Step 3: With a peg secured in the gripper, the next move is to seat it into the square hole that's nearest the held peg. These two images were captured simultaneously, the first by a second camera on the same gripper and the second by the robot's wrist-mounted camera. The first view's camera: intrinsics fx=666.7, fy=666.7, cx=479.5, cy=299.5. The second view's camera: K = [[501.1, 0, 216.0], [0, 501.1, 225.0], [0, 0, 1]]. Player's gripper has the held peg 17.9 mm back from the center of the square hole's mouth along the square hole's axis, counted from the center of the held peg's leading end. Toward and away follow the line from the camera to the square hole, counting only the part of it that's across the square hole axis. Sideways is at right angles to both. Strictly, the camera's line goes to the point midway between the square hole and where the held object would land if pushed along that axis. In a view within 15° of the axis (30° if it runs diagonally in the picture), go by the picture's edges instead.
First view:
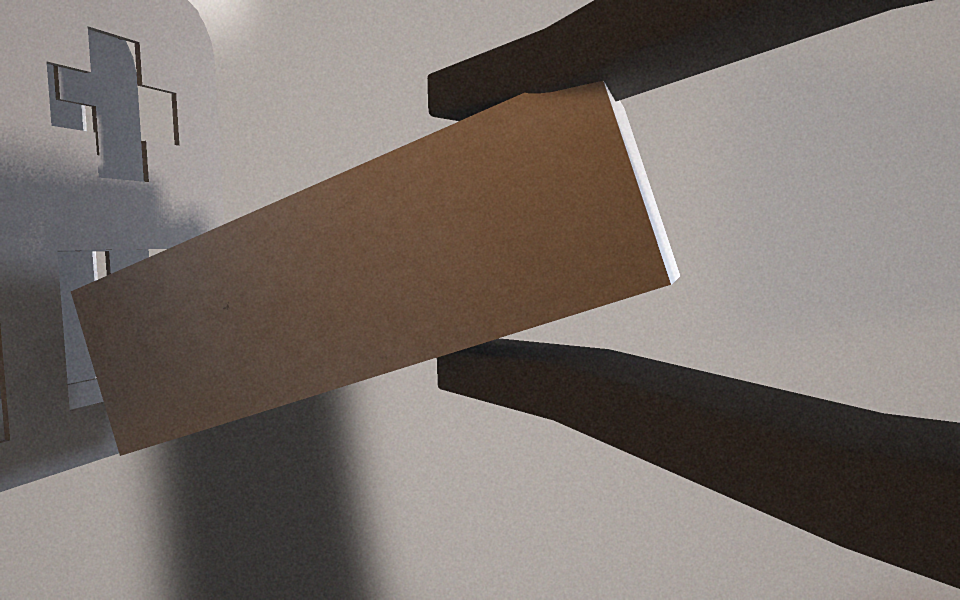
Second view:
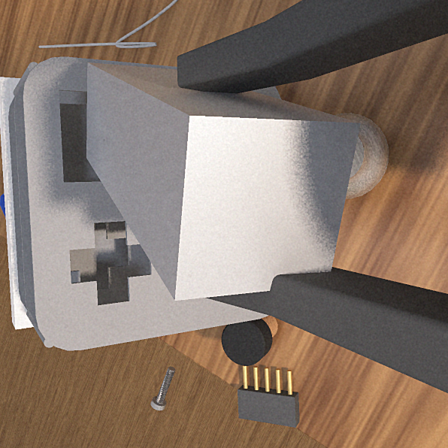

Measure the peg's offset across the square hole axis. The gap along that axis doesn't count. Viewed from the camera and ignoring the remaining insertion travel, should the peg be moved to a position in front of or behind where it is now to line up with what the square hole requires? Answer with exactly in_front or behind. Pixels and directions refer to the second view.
in_front
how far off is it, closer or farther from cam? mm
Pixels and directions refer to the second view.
farther, 9.9 mm
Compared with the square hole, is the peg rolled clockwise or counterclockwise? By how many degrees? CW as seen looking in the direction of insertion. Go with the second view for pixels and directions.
0°
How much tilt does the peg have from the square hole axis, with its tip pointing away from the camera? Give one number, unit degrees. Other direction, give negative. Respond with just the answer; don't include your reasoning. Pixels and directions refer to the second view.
12
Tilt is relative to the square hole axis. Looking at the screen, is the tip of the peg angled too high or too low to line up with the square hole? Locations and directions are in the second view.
Too high
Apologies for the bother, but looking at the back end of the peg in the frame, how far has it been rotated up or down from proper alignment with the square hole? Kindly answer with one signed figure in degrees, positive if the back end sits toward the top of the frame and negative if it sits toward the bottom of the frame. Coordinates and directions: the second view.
-14°
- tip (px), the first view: (161, 360)
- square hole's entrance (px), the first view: (134, 322)
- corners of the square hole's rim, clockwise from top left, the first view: (57, 250), (188, 248), (196, 380), (69, 411)
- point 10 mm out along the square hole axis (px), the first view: (160, 323)
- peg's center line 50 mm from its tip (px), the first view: (321, 301)
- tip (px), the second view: (133, 113)
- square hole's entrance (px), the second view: (106, 137)
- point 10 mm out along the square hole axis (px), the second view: (112, 134)
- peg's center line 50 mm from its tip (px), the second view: (166, 137)
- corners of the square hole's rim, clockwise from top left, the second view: (58, 89), (146, 95), (149, 180), (63, 182)
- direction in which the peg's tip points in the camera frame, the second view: [-0.37, -0.36, 0.86]
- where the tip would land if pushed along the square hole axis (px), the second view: (121, 119)
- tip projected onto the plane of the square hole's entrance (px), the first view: (113, 357)
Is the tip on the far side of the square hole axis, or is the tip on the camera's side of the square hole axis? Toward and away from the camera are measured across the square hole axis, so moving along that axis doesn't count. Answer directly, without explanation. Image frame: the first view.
camera's side
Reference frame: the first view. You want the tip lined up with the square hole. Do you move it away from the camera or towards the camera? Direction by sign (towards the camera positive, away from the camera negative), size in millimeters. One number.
-5.6
